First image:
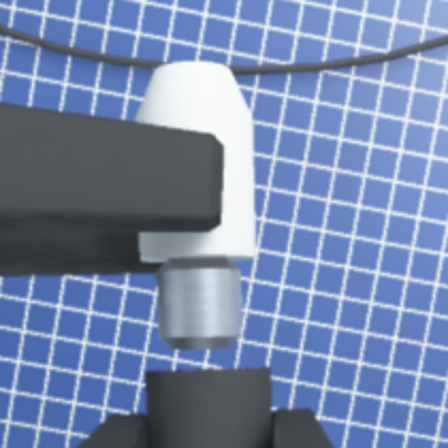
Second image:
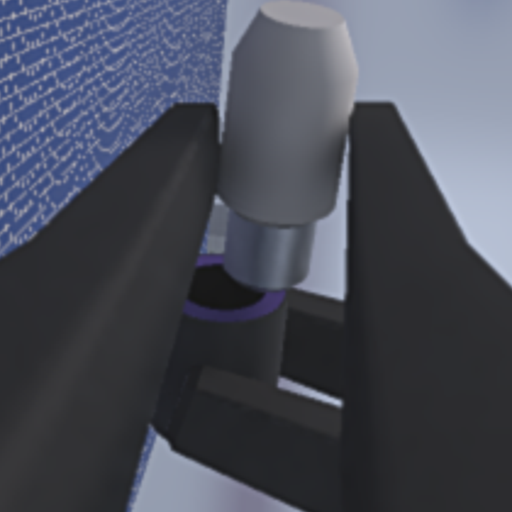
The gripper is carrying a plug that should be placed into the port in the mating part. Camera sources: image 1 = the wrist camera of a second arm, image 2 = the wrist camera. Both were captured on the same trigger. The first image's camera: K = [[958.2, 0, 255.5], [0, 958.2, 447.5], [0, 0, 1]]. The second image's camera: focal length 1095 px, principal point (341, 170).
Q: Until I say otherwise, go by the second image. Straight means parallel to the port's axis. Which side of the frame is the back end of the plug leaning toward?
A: Right
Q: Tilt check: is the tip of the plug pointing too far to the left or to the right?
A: left
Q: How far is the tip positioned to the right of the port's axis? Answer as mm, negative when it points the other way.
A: 6.3
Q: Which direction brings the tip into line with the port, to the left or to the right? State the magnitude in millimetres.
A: 6.3 mm left
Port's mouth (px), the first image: (208, 368)
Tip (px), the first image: (200, 349)
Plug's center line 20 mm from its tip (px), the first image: (196, 219)
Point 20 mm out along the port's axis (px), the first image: (203, 245)
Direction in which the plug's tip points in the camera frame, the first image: [0.02, 0.99, 0.12]
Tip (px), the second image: (264, 276)
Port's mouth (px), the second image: (222, 286)
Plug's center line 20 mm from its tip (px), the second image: (281, 158)
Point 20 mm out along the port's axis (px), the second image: (232, 169)
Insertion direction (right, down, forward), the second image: [-0.12, 0.90, 0.42]
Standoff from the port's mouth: 3.1 mm
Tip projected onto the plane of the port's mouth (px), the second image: (262, 294)
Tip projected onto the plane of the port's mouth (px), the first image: (201, 369)
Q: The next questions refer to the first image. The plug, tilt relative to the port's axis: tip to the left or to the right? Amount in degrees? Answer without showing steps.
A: 0°
